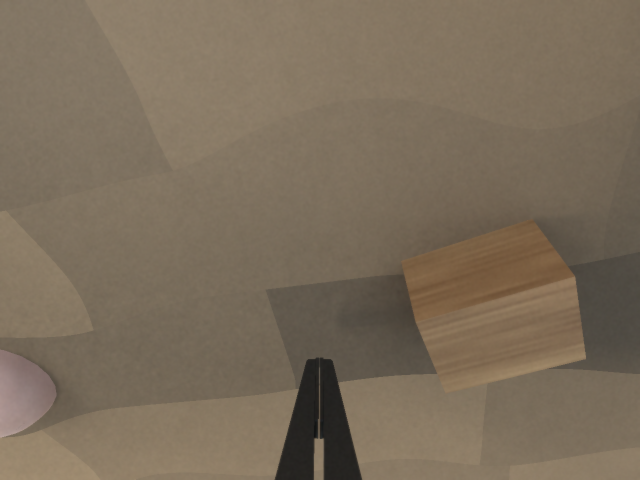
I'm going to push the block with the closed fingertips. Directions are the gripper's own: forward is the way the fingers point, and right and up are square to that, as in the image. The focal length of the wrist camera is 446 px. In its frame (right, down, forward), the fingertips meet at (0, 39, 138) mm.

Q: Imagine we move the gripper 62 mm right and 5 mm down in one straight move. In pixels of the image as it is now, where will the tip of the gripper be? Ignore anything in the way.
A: (516, 378)

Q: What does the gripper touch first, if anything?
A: The block
